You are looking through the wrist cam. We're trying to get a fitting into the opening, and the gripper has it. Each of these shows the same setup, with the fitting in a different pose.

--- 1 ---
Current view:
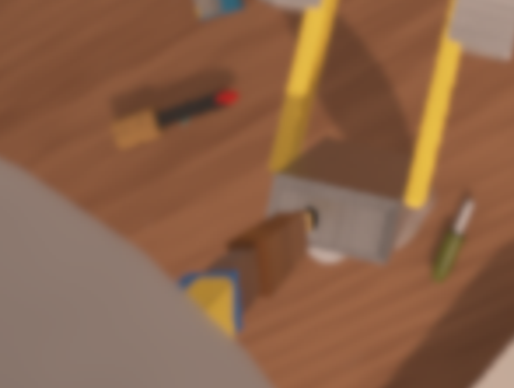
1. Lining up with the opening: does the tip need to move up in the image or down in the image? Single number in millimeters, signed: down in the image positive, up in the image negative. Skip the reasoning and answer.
+1.2
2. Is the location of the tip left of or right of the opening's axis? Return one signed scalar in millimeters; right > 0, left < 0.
+0.5
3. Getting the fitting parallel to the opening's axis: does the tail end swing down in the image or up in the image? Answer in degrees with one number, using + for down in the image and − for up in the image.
+3
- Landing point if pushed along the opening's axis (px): (311, 213)

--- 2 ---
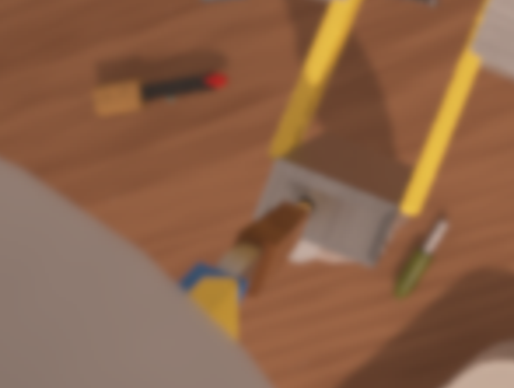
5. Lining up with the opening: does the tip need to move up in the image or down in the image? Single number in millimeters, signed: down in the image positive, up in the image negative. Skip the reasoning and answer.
-0.1
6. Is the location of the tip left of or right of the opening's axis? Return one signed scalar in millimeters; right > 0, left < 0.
+0.1
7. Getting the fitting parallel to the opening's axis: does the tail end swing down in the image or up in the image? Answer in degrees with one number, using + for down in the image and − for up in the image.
0
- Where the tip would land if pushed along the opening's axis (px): (304, 210)

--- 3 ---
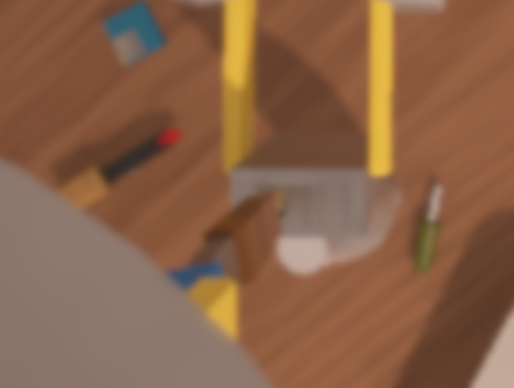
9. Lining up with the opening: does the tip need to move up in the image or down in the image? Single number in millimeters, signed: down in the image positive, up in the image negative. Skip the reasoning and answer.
+1.2
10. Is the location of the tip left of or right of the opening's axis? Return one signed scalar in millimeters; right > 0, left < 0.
-0.2
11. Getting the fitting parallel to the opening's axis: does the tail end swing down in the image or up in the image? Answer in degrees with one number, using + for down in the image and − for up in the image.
0
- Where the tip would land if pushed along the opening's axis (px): (274, 201)
